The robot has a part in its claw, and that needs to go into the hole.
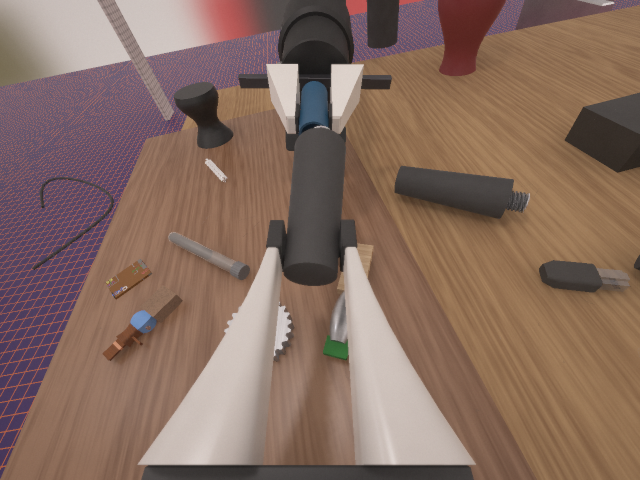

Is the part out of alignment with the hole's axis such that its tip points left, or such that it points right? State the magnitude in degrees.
right, 3 degrees

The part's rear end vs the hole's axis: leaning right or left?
left

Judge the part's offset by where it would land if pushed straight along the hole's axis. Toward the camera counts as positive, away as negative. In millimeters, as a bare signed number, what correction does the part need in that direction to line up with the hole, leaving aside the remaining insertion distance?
-1.4

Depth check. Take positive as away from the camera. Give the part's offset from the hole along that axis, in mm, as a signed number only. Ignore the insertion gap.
-1.4

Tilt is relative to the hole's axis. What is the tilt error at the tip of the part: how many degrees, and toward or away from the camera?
2° toward the camera

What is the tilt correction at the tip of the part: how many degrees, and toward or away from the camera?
2° away from the camera

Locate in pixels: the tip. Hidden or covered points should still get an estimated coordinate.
(321, 135)

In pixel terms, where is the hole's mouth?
(313, 135)

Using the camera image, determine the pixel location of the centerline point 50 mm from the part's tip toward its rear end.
(316, 194)

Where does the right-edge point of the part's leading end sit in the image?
(332, 136)

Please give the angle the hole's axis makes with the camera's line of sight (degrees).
35 degrees

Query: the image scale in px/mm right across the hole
1.5

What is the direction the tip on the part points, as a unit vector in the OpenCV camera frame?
[0.05, -0.84, 0.53]

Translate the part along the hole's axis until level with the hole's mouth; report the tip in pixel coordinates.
(321, 133)
